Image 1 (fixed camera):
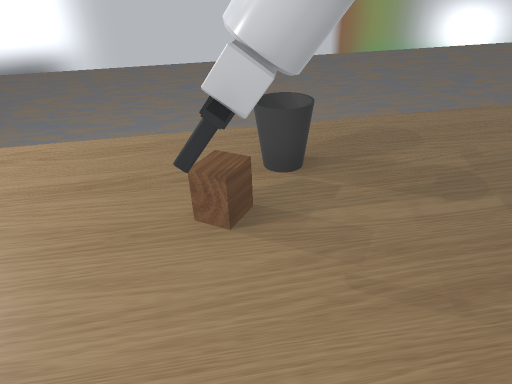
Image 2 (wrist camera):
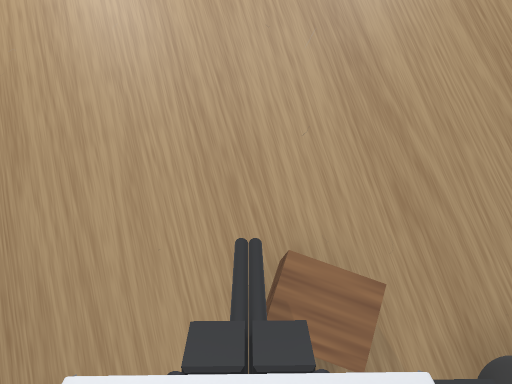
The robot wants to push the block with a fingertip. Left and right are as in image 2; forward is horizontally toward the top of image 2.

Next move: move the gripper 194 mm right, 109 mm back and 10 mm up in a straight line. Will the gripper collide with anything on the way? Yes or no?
Yes
